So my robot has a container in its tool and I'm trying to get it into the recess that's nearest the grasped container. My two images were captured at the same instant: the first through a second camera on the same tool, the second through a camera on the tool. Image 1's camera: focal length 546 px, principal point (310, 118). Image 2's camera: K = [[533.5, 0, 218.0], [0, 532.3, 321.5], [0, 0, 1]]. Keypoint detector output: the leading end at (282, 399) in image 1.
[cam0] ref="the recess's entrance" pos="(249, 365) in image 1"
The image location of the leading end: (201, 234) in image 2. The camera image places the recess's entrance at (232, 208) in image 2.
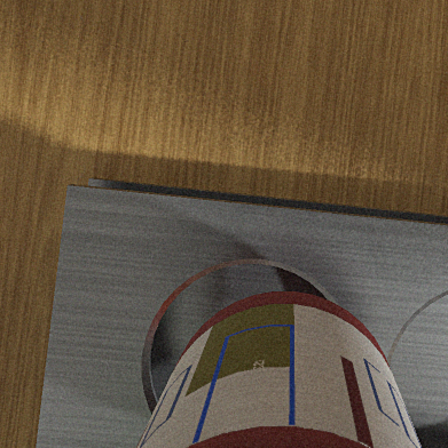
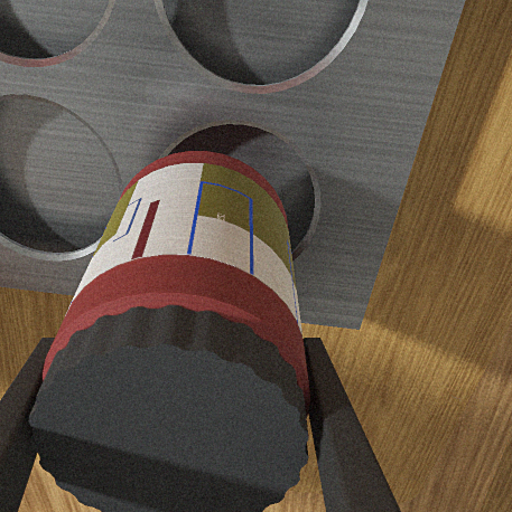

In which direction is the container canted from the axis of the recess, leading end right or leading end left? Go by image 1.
Right
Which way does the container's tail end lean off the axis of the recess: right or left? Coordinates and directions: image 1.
Left
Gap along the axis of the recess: 21.3 mm
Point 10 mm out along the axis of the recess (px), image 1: (248, 380)
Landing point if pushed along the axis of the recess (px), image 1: (282, 364)
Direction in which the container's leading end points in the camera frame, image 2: [0.04, -0.60, 0.80]
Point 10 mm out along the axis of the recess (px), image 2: (231, 220)
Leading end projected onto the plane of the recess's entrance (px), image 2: (206, 208)
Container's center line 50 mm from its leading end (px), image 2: (188, 318)
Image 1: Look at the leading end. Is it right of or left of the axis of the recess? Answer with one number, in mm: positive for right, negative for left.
10.0
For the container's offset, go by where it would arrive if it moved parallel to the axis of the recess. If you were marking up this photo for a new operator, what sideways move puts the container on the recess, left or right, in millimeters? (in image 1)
Left, 10.0 mm
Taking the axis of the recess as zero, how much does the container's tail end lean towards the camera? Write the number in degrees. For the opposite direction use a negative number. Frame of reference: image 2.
0
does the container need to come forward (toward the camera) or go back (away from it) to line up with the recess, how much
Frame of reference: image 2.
forward, 1.7 mm
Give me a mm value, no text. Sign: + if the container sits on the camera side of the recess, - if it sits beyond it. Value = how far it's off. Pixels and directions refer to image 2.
-1.7
